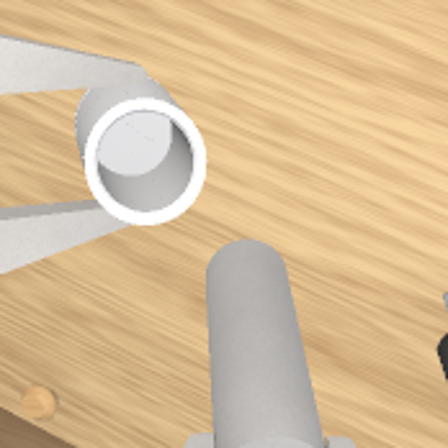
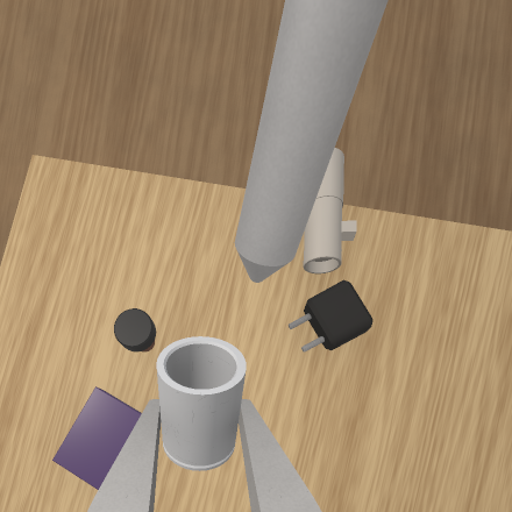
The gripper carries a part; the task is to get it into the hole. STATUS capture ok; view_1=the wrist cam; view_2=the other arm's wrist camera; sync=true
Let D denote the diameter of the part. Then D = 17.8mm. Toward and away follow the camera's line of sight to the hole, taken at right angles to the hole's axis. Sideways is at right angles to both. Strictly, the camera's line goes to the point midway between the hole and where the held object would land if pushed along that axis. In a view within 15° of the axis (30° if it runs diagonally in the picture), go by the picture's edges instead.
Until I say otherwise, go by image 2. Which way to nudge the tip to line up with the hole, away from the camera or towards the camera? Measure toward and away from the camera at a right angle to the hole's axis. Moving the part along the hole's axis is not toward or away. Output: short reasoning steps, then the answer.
Image 2: tip at (256, 278), hole at (201, 363)
Image 1: tip at (243, 257), hole at (146, 164)
Let g be the gap along the axis, d the offset away from image 2's camera, and s the offset to the right in image 2
s ≈ 14.6 mm
In image 2 it looks 26.5 mm out along the axis: 0.77 g + 0.64 d - 0.05 s = 26.5
In image 1 it looks 10.0 mm across the axis (right is positive): 0.85 d - 0.52 s = 10.0
Solving: g = 18.2 mm, d = 20.7 mm
So: towards
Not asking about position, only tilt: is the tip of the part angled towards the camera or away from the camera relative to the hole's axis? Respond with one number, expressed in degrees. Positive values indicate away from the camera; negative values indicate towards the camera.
9
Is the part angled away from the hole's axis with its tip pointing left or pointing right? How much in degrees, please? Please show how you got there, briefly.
Tip at (256, 278)
50 mm back along its center line: (316, 66)
If it were straight, that would be at (287, 56)
The difference has a component of 27.5 px right
At about 4.92 px/mm, that's 27.5 / 4.92 = 5.6 mm
Its back end leans asin(5.6 / 50) = 6° that way, so its tip points left
So: 6° left
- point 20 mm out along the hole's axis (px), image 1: (158, 187)
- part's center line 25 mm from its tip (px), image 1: (250, 309)
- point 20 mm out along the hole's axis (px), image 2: (203, 306)
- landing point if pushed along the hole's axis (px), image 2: (249, 328)
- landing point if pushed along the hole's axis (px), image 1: (227, 232)
